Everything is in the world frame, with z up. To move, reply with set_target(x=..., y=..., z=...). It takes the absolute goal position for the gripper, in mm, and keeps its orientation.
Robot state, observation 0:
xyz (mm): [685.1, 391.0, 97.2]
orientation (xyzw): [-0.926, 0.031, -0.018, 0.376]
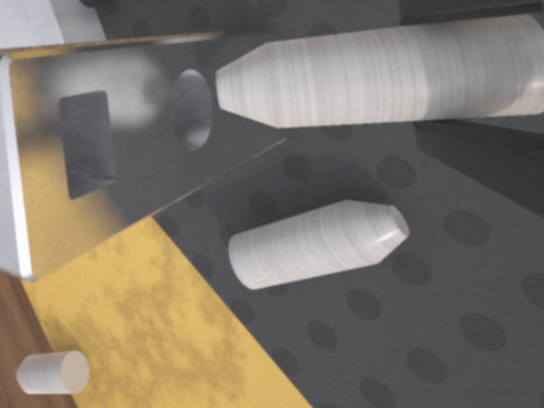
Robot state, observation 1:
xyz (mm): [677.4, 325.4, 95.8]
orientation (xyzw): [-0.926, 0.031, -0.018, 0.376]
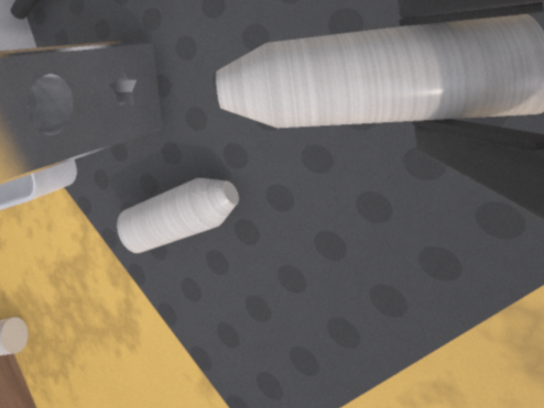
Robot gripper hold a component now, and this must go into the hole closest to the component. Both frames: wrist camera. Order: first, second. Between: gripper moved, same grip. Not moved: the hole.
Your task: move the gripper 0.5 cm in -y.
set_target(x=677.4, y=320.4, z=95.8)
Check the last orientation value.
[-0.926, 0.031, -0.018, 0.376]
